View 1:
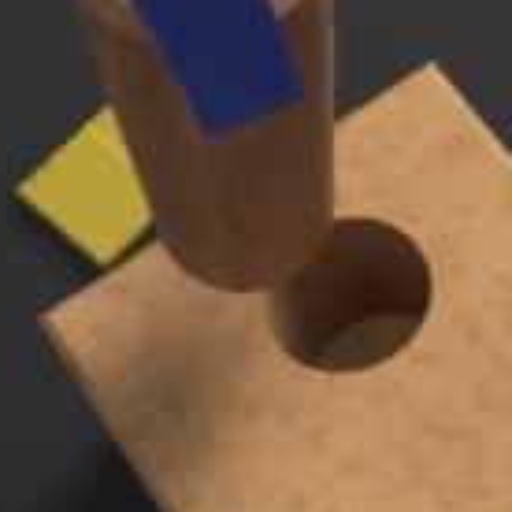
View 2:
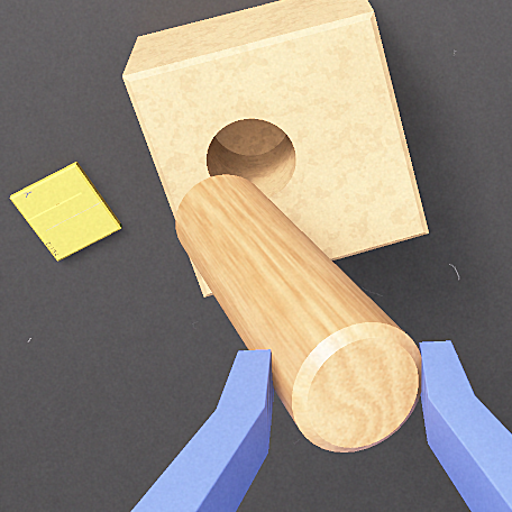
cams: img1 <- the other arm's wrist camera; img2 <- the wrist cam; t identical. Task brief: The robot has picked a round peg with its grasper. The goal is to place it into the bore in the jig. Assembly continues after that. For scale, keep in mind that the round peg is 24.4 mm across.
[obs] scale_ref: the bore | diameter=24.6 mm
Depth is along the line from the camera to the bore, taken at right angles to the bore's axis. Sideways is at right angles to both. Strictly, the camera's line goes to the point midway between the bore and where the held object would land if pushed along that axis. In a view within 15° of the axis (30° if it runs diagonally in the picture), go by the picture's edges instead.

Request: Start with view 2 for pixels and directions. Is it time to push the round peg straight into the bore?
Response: Not yet. Swing the round peg's back end 14 degrees left and 7 degrees away from the camera, pivoting on its tip. Shift the round peg 7.9 mm right and 8.9 mm toward the camera. Then guide it straight in.
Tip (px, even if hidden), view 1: [245, 208]
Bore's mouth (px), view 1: [347, 293]
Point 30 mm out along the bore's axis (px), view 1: [306, 200]
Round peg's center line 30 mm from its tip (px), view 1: [234, 146]
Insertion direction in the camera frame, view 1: [0.06, 0.49, 0.87]
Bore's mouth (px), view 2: [251, 160]
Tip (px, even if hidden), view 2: [221, 217]
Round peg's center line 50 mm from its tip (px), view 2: [276, 284]
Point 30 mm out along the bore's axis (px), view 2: [253, 203]
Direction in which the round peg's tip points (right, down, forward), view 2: [-0.44, -0.26, 0.86]
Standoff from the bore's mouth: 19.0 mm
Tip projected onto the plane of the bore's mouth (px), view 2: [222, 189]
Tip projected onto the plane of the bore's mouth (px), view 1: [274, 266]
